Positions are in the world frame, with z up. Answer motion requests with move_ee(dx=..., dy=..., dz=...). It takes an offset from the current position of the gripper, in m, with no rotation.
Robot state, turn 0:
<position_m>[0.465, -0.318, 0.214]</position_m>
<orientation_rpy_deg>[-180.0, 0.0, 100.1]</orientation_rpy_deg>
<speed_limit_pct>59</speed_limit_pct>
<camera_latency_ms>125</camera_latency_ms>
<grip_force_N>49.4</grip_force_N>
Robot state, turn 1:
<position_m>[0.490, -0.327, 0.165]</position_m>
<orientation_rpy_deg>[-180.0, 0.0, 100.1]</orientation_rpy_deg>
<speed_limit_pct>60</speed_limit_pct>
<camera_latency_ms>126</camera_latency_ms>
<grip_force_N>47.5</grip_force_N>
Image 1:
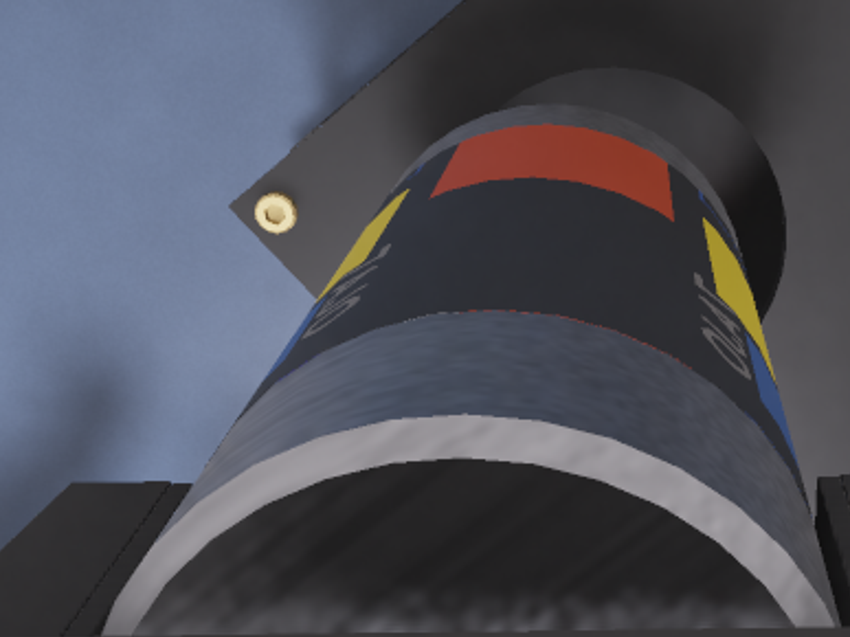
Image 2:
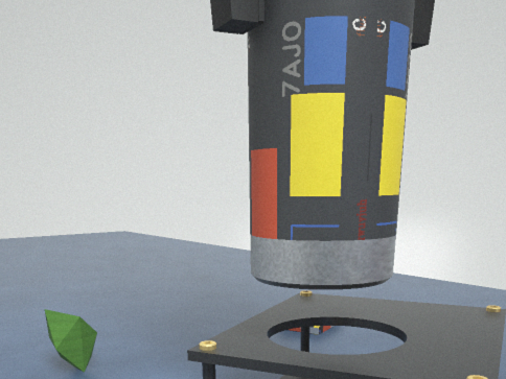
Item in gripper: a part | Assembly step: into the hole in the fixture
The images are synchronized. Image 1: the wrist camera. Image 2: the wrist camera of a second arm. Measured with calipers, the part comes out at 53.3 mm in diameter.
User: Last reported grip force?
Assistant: 47.5 N
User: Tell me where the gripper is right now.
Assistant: [0.490, -0.327, 0.165]
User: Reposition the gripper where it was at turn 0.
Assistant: move_ee(dx=-0.025, dy=0.009, dz=0.049)
